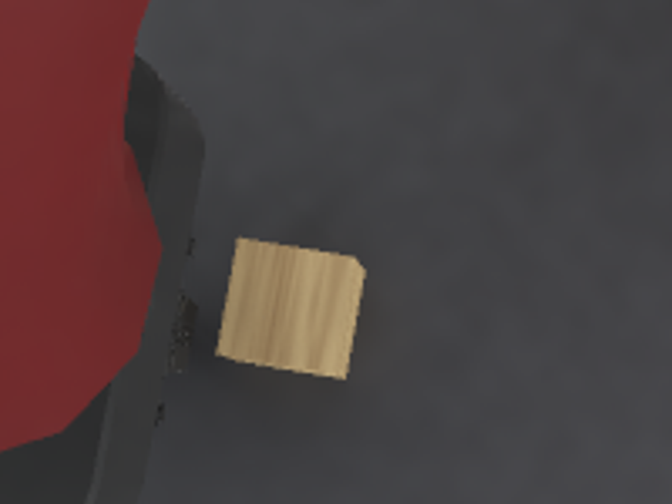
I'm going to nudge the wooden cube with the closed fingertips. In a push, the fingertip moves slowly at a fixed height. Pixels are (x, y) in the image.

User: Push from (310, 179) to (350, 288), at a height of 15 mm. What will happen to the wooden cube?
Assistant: It slides, and turns clockwise by about 25° (seen from above).
